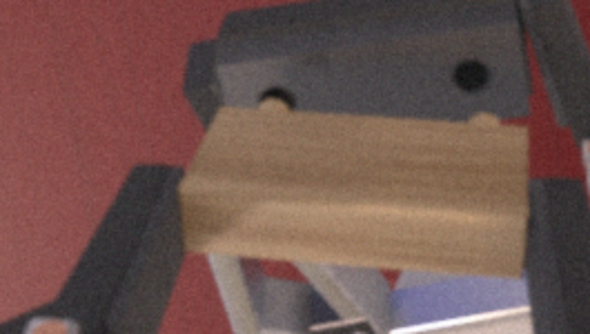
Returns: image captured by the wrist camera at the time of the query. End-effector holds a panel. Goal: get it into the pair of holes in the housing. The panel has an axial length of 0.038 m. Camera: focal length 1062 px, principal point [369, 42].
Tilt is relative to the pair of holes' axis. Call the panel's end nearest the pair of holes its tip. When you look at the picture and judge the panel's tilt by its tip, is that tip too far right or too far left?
The tip is too far right.

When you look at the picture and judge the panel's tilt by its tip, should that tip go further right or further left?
The tip should go further left.

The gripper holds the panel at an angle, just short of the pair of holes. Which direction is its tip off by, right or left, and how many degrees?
Right, 4 degrees

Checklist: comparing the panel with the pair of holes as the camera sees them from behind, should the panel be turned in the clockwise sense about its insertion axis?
No

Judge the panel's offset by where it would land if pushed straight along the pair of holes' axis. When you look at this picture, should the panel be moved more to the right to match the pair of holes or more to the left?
left

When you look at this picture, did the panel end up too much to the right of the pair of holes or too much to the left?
right

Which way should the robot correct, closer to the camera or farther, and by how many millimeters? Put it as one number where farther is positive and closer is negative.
+2.2 mm

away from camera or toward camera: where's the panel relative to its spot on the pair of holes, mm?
toward camera, 2.2 mm
